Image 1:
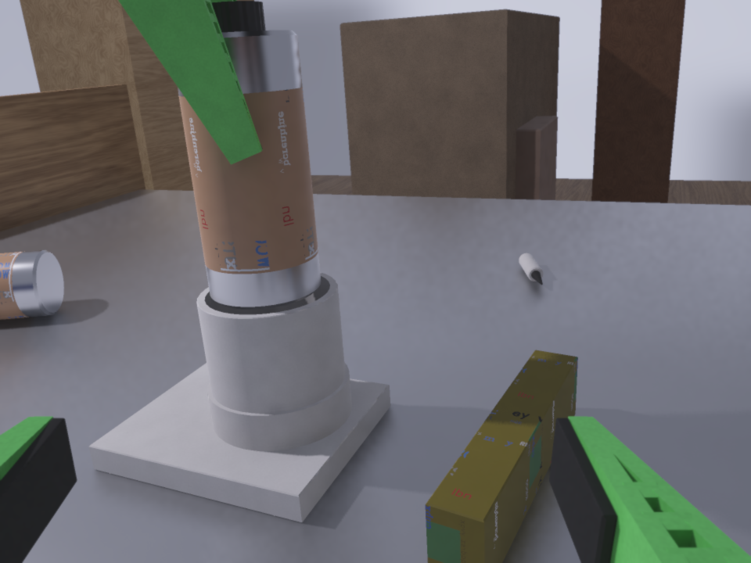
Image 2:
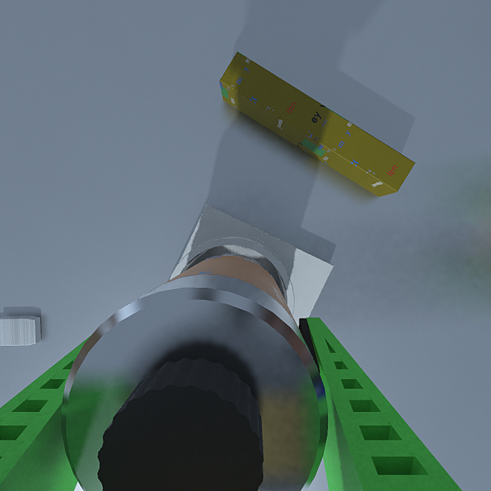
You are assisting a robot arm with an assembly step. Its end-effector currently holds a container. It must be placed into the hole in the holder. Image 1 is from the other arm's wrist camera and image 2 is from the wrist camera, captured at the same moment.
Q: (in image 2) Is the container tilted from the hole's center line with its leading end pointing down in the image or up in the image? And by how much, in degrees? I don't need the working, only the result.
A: 0°
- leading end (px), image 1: (266, 290)
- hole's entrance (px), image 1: (268, 290)
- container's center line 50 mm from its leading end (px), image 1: (253, 188)
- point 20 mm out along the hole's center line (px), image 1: (263, 251)
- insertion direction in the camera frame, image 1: [0.06, 0.94, 0.33]
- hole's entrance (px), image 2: (229, 302)
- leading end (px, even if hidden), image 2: (229, 303)
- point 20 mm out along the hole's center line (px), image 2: (227, 311)
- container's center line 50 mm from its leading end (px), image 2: (221, 330)
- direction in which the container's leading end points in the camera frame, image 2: [0.00, -0.03, 1.00]
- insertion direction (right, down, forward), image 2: [0.00, -0.03, 1.00]
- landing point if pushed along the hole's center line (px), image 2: (229, 303)
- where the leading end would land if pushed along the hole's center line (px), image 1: (266, 290)
